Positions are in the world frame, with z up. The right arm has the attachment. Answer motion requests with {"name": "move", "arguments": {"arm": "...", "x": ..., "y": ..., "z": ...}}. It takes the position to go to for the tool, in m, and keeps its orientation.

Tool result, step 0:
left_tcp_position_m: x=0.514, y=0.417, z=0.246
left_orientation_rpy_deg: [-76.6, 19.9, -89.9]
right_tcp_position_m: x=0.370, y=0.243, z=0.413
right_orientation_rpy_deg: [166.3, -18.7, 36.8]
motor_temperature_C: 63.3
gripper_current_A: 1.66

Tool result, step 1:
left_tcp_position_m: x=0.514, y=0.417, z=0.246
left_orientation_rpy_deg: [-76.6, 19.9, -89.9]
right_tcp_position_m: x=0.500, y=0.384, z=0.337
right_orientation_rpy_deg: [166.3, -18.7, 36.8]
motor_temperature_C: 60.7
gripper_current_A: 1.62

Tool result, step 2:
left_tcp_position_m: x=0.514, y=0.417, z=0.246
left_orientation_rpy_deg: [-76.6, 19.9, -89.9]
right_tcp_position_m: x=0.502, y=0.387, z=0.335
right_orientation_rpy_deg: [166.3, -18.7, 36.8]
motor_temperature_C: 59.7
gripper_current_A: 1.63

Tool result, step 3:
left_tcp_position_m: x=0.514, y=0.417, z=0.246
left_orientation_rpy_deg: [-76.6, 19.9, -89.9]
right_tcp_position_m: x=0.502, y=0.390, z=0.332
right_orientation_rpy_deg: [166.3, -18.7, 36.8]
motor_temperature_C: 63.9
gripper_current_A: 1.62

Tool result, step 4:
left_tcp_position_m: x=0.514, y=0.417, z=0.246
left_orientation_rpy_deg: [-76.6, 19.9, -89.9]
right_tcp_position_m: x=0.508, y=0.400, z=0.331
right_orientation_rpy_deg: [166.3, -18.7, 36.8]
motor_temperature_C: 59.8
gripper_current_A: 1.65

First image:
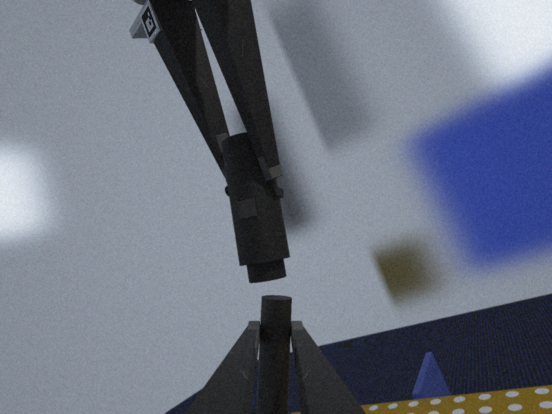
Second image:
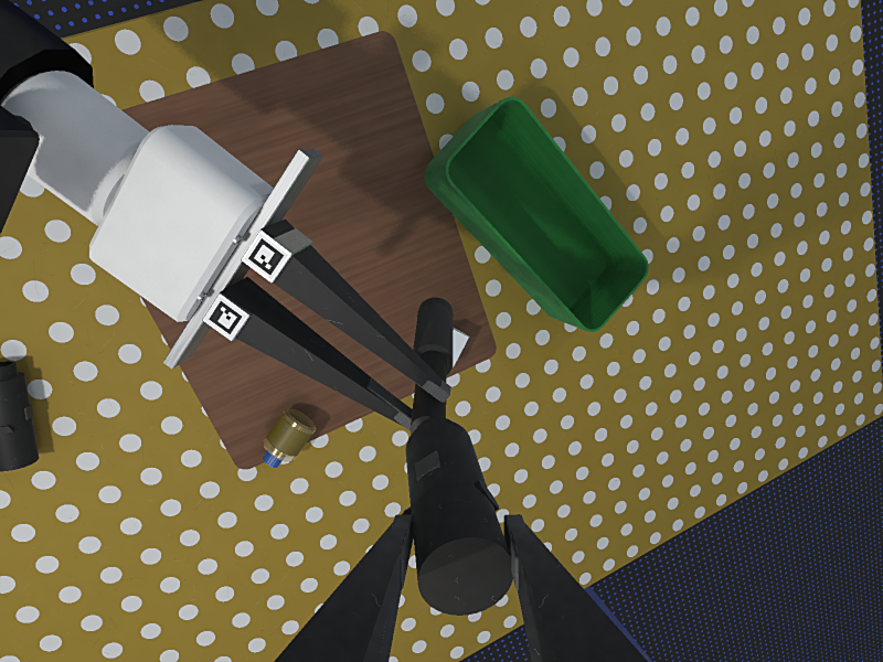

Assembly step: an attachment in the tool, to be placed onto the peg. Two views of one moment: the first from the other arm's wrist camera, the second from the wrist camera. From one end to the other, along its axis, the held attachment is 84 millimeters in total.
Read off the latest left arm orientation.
[-76.6, 19.9, -89.9]
